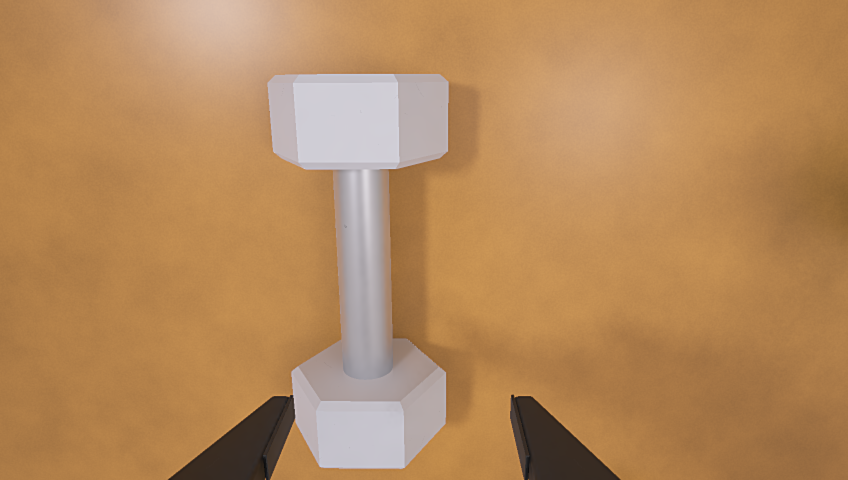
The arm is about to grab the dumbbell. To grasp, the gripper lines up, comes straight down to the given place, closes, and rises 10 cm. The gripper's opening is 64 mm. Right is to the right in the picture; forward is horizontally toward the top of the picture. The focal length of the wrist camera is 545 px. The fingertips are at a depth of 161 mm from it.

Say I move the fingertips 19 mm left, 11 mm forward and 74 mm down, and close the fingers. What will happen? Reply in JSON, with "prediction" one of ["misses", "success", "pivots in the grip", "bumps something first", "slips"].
{"prediction": "misses"}

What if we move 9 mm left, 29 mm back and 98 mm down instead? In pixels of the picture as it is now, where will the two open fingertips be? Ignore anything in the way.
(328, 342) and (460, 341)

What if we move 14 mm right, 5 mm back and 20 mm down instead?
(352, 385) and (544, 385)
